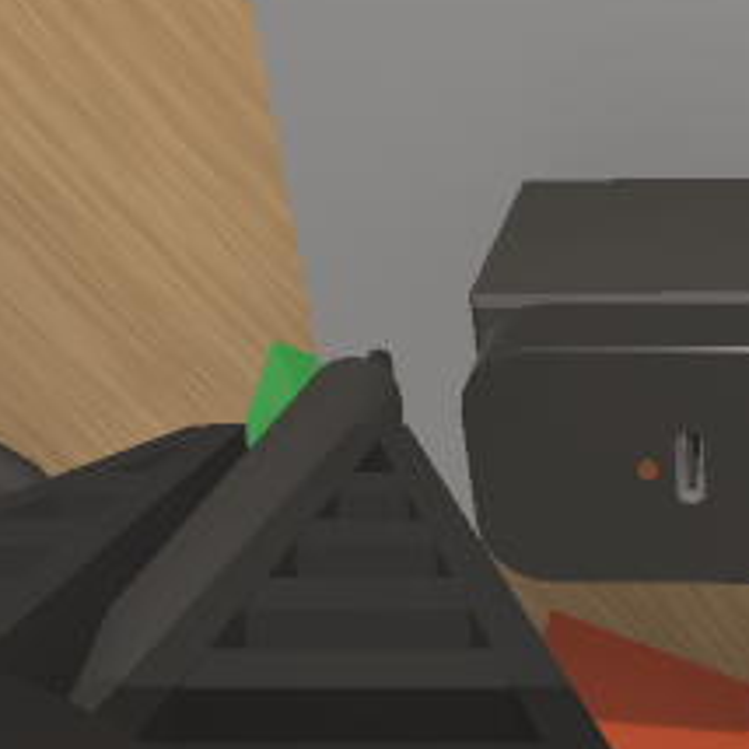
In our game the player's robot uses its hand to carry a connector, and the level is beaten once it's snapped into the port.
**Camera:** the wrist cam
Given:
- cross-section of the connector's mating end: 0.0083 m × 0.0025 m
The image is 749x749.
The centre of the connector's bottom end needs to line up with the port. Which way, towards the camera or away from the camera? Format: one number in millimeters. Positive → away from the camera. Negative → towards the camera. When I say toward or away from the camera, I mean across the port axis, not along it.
1.1

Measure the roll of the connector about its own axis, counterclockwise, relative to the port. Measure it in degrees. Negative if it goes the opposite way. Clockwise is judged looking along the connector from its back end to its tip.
-1

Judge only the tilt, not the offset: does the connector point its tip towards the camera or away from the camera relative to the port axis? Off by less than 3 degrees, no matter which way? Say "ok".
away

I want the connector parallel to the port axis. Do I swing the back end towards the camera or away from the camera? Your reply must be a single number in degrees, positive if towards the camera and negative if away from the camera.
-11
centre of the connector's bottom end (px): (382,388)
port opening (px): (690,468)
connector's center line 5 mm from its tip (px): (365,411)
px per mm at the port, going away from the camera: 8.1
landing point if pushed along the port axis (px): (389,374)
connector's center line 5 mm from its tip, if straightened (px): (364,420)
